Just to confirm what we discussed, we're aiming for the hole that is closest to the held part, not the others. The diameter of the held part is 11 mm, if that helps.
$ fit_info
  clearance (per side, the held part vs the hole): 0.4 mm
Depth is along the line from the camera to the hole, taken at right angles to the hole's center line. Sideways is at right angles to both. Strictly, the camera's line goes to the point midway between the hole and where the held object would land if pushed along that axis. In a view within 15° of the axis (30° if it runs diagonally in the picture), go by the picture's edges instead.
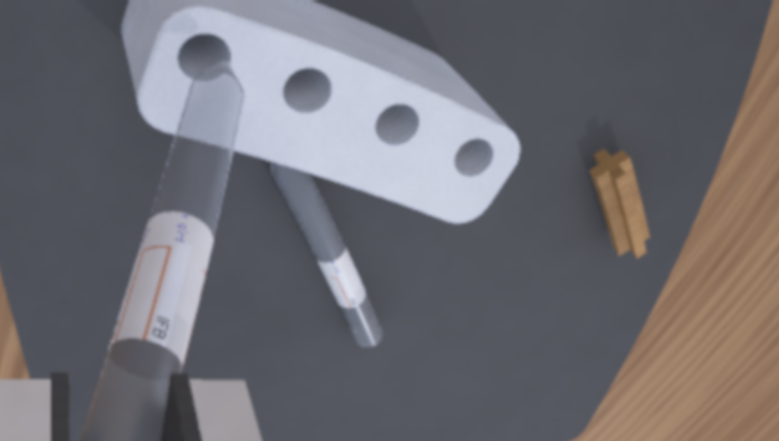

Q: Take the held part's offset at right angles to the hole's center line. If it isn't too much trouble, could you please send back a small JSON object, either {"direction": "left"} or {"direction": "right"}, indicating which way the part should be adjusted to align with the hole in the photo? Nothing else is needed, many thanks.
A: {"direction": "left"}

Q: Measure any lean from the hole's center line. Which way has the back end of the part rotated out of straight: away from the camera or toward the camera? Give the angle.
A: Away from the camera, 4°

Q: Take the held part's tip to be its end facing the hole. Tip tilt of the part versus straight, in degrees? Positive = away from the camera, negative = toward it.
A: -4°

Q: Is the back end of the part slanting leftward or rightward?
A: It slants leftward.

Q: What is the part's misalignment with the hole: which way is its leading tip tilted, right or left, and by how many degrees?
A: Right, 22 degrees
